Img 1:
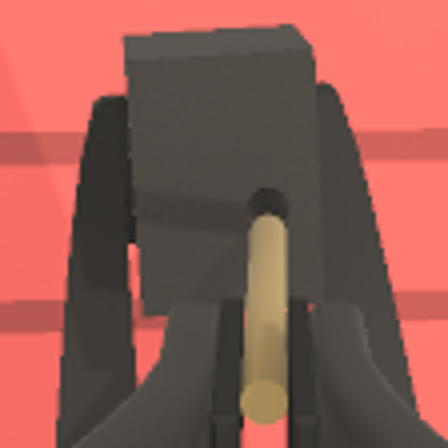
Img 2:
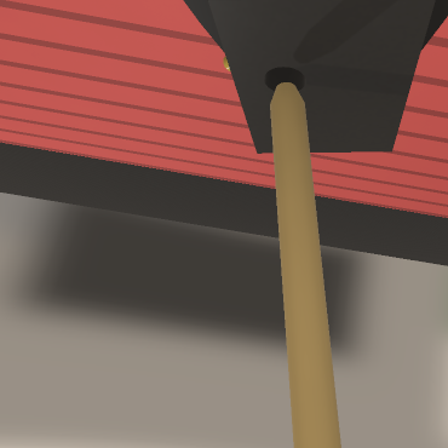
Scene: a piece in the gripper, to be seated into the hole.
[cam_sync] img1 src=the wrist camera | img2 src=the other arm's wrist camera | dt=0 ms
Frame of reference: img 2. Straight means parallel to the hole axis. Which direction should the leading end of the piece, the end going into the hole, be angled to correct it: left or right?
right
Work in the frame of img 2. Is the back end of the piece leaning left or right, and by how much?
Right, 5°
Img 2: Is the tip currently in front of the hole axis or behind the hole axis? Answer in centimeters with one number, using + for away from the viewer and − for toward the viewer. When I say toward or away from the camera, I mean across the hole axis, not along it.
-0.17
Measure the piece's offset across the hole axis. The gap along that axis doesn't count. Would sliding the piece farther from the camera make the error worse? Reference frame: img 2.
No
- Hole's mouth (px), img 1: [268, 208]
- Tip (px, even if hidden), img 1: [268, 226]
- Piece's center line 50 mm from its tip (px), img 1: [265, 347]
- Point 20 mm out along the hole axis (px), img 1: [284, 247]
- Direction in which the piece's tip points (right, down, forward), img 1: [0.03, -0.26, 0.96]
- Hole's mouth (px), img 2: [285, 80]
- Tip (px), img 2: [286, 88]
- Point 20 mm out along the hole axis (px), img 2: [280, 234]
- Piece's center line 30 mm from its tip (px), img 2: [309, 356]
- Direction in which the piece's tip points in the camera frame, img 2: [-0.12, -0.92, 0.38]
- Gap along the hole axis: 0.24 cm
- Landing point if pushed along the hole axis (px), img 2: [286, 71]
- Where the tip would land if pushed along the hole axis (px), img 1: [266, 222]
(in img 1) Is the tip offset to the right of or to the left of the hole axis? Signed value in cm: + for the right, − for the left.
-0.02
